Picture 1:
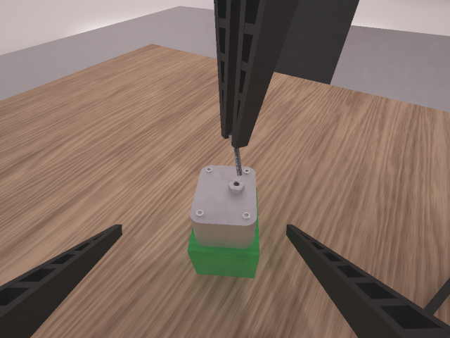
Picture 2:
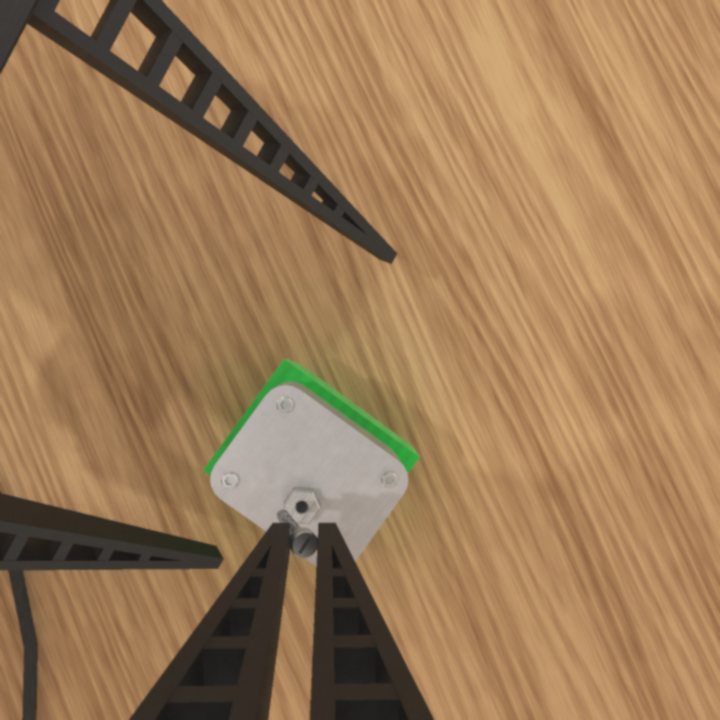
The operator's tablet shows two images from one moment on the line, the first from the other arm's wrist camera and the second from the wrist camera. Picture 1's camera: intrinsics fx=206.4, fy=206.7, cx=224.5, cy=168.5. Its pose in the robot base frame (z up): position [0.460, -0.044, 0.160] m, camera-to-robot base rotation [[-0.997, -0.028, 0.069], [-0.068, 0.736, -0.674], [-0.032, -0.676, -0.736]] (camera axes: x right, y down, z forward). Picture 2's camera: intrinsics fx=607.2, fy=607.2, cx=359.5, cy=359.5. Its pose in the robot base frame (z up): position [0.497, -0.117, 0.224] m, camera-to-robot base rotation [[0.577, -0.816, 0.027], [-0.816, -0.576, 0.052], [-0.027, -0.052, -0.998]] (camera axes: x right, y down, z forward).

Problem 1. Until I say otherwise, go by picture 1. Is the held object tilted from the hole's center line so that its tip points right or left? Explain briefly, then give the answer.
Tip at (239, 175)
10 mm back along its center line: (237, 157)
If it were straight, that would be at (240, 160)
The difference has a component of 2.8 px left
At about 2.01 px/mm, that's 2.8 / 2.01 = 1.4 mm
Its tail end leans asin(1.4 / 10) = 8° that way, so its tip points right
So: Right

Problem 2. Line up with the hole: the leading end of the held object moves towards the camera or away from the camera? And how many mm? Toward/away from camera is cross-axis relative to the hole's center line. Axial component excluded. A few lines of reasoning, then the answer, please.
Picture 1: tip at (239, 175), hole at (236, 183)
Picture 2: tip at (282, 515), hole at (301, 507)
Let g be the gap along the axis, d the offset away from picture 1's camera, and s the offset to the right in picture 1
s ≈ 1.7 mm
In picture 1 it looks 4.5 mm out along the axis: 0.7 g + 0.72 d - 0.01 s = 4.5
In picture 2 it looks -4.3 mm across the axis (right is positive): 0.9 d - 0.43 s = -4.3
Solving: g = 10.5 mm, d = -4.0 mm
So: 4.0 mm away

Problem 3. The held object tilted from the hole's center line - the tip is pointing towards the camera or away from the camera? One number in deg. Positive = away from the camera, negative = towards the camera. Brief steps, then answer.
If it were straight, the held object would be seen about 47° from end-on
It's seen about 61° from end-on
Its tail end leans 61 - 47 = 14° away from the camera, so its tip points towards the camera
So: -14

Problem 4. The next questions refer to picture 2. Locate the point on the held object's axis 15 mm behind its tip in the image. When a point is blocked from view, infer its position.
(296, 533)

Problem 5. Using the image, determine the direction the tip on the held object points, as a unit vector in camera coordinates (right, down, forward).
[-0.33, -0.03, 0.95]

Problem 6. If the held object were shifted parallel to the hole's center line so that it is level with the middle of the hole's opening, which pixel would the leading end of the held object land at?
(285, 504)

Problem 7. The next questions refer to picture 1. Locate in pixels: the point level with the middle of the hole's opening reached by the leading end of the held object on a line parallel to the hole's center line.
(239, 188)
